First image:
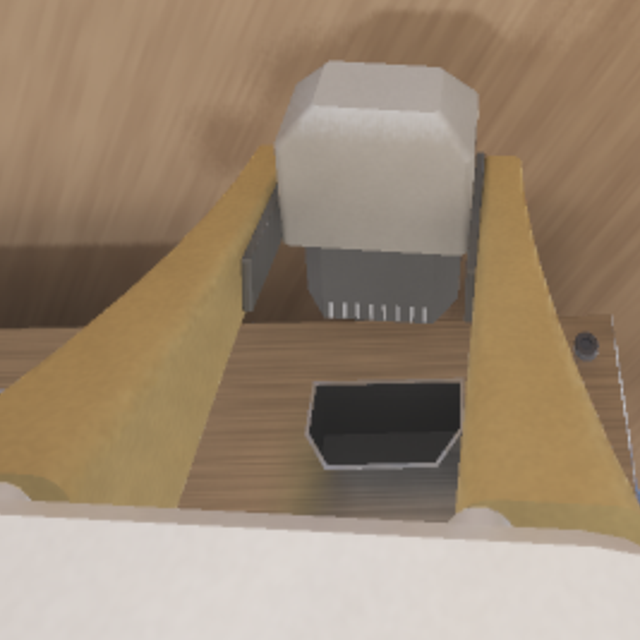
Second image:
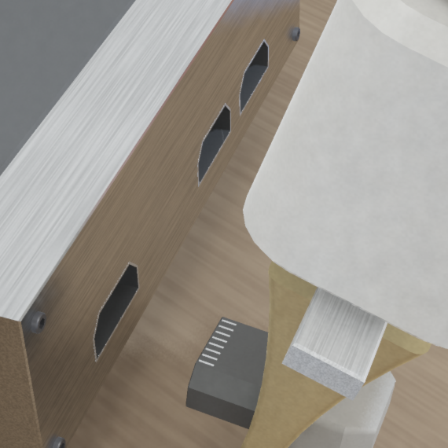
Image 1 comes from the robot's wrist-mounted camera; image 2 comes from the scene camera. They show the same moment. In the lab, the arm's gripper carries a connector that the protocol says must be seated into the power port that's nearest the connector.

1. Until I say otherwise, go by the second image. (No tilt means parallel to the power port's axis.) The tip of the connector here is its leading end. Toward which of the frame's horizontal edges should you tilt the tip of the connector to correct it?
Toward the bottom edge

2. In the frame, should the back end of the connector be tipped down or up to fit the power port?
up

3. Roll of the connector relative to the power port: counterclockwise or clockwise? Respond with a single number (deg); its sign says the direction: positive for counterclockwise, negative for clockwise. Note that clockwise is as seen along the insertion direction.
-4

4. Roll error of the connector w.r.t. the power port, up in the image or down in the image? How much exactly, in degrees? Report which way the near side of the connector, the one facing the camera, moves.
4° up

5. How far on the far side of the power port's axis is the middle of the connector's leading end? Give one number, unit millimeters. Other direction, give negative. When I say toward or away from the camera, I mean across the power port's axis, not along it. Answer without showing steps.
7

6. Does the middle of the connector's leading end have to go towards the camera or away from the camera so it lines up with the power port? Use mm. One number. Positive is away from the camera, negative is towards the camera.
-7

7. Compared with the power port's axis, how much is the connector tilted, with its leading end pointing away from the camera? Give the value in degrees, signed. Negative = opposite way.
-3
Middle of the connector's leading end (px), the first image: (384, 288)
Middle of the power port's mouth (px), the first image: (385, 422)
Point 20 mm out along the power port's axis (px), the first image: (379, 357)
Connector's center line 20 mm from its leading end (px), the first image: (382, 199)
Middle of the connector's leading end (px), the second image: (206, 355)
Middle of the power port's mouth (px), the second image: (116, 305)
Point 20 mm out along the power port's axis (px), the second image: (198, 326)
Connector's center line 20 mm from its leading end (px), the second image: (289, 384)
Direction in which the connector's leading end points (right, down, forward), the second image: [-0.92, -0.30, 0.25]
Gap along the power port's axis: 22 mm
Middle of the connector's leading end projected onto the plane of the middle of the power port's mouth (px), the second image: (119, 332)
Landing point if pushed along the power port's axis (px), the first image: (389, 360)

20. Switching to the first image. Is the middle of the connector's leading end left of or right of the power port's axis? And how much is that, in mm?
2 mm right

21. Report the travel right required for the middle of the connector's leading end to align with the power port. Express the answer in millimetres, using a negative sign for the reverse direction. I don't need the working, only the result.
-2
